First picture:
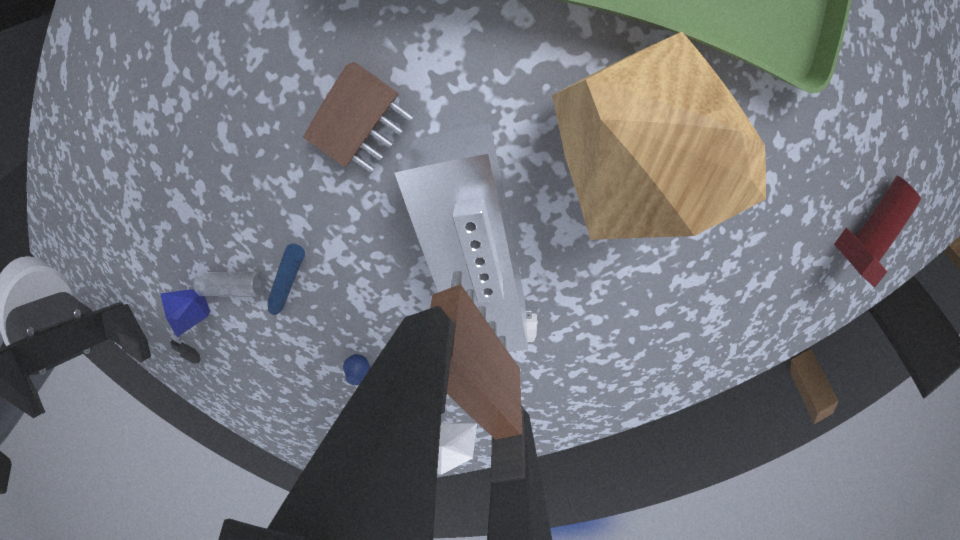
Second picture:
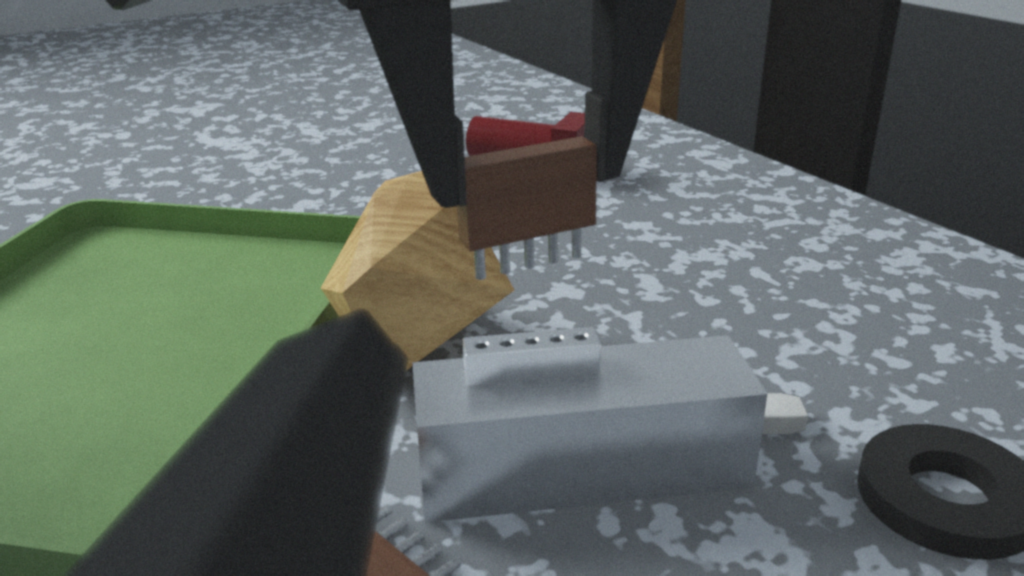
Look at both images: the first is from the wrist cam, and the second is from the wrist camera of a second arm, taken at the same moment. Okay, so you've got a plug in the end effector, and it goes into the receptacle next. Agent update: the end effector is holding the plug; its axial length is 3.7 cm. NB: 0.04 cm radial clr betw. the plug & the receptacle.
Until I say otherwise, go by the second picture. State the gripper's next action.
Turn the plug 15° clockwise, as seen from its back end. Shift the plug 1.6 mm nearer to the camera. Then guide it straight in.
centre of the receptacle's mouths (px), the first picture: (479,262)
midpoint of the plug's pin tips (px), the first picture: (481,309)
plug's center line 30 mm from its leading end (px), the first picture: (478,384)
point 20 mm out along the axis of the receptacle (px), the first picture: (477,298)
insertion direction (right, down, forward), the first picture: [0.04, -0.63, 0.77]
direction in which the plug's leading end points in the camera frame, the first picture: [0.03, -0.61, 0.79]
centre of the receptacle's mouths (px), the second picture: (531,340)
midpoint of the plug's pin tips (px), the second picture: (529,266)
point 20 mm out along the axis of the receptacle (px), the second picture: (531,285)
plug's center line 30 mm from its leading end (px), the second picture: (526,174)
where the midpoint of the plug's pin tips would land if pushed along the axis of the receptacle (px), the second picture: (530,337)
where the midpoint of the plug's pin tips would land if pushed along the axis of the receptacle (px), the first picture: (484,261)
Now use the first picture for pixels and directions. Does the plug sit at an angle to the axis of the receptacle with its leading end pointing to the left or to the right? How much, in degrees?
0°
